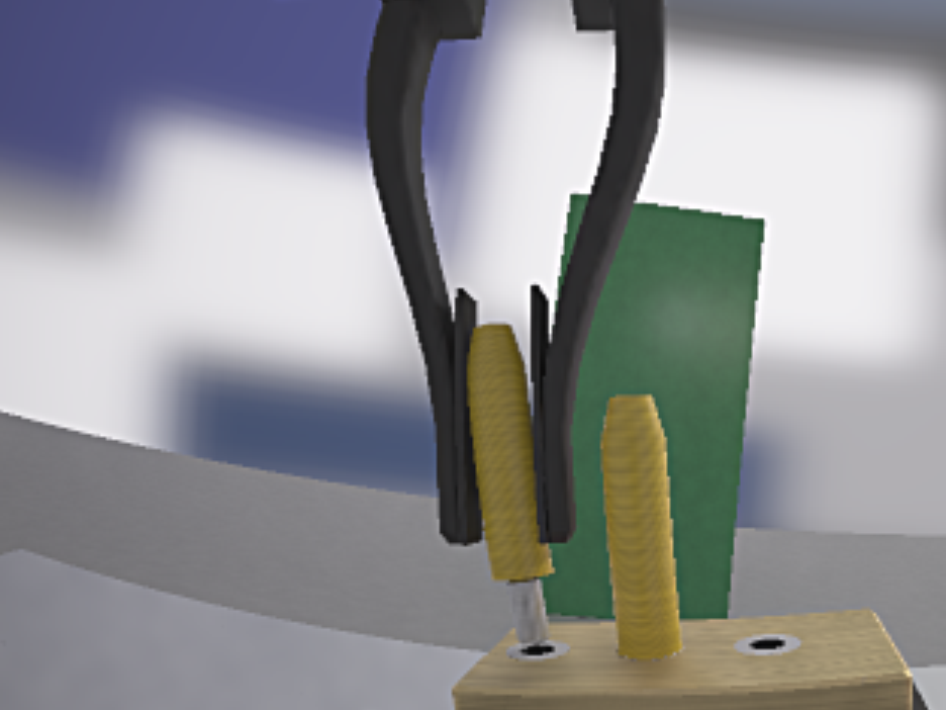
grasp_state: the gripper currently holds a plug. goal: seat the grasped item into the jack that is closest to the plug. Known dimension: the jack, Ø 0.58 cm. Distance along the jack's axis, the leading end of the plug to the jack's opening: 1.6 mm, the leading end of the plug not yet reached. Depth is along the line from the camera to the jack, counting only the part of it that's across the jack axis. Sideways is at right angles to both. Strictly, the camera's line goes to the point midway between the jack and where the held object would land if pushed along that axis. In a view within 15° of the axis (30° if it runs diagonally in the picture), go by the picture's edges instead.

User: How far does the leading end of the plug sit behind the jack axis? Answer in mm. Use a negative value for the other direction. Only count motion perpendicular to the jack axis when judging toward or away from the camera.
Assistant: -1
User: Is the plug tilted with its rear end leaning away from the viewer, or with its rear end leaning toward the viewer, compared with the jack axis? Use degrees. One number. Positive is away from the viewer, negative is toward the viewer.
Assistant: 7
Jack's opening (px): (537, 650)
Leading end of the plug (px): (534, 642)
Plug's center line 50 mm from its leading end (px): (493, 336)
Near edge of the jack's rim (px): (538, 655)
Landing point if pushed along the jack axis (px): (535, 652)
